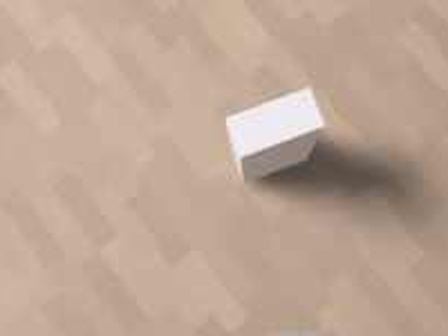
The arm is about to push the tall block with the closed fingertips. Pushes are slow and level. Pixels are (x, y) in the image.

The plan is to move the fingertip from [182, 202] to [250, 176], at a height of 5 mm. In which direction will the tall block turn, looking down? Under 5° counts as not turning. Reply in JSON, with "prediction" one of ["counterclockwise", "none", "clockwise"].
{"prediction": "counterclockwise"}
